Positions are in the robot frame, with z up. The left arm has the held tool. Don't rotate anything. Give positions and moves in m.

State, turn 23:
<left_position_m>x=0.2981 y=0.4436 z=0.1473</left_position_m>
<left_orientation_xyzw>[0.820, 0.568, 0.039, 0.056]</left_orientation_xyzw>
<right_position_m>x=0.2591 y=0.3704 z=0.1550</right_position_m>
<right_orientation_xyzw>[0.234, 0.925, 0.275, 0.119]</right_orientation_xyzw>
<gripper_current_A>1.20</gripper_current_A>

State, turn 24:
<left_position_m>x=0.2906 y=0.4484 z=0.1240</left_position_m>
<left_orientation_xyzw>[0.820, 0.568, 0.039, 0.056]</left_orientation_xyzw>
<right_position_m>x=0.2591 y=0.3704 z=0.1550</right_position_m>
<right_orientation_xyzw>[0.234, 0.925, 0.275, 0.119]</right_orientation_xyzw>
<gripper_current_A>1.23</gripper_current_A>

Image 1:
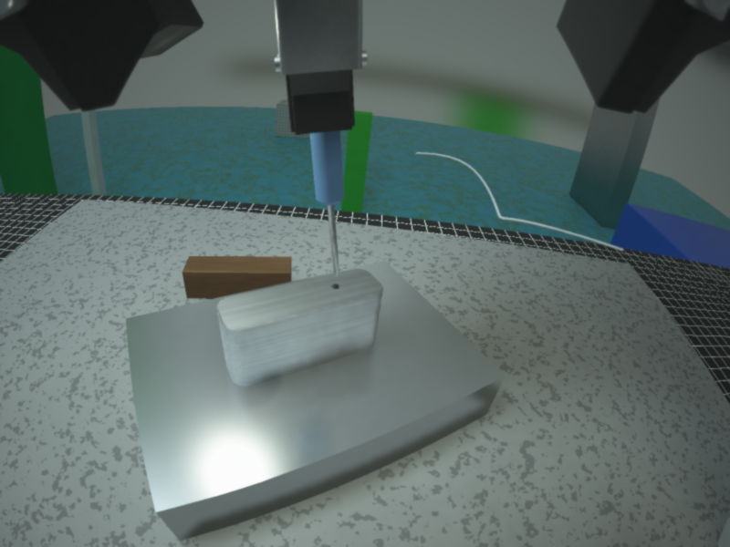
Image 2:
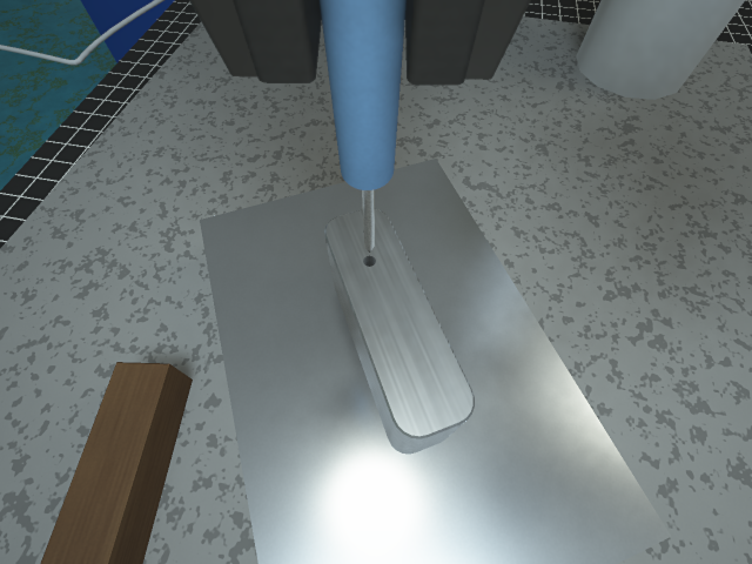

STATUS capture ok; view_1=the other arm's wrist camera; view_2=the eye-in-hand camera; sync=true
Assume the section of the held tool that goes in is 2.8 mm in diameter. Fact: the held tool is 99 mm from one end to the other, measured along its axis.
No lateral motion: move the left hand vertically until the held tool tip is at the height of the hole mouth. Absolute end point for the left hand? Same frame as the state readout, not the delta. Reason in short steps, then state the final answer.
Now at x=0.2906 y=0.4484 z=0.1240
Move by x=0.0000 y=0.0000 z=-0.0046
x: 0.2906 + 0.0000 = 0.2906
y: 0.4484 + 0.0000 = 0.4484
z: 0.1240 - 0.0046 = 0.1194
Answer: x=0.2906 y=0.4484 z=0.1194
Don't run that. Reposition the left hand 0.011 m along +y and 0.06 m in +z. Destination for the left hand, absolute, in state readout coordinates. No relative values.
x=0.2906 y=0.4594 z=0.1840
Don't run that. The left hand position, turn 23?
x=0.2981 y=0.4436 z=0.1473
